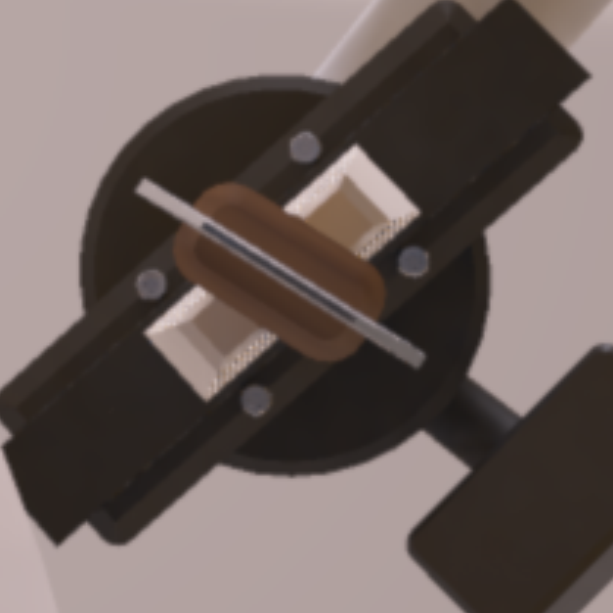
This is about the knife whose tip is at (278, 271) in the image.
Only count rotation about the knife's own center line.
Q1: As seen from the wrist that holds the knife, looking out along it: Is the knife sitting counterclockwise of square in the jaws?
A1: no
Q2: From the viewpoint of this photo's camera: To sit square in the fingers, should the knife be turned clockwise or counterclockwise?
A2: clockwise
